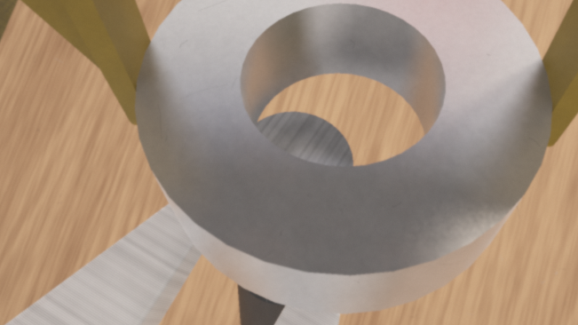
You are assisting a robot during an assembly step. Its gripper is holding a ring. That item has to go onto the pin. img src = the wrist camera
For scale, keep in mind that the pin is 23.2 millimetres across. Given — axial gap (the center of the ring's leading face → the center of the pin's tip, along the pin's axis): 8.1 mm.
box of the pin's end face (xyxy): [236, 111, 353, 213]
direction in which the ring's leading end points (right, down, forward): [0.00, 0.50, 0.87]
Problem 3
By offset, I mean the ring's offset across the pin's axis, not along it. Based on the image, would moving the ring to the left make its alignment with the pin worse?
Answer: No
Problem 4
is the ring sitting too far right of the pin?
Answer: yes
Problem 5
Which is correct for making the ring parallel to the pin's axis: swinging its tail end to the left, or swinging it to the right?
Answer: right
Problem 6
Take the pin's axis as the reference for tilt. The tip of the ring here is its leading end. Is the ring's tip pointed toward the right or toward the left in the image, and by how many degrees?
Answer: Toward the right, 6°
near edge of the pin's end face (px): x=284, y=212
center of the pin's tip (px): x=295, y=159
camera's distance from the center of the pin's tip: 11.1 cm
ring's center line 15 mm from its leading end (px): x=341, y=91
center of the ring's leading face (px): x=339, y=141
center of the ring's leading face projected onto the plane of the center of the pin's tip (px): x=333, y=162
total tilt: 6°
